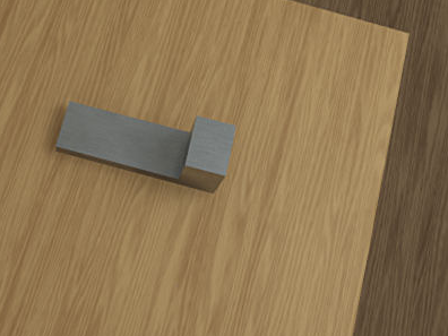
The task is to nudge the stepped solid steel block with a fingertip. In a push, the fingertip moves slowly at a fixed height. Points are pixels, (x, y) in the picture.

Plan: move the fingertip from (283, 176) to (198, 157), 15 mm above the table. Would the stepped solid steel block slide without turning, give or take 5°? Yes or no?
Yes
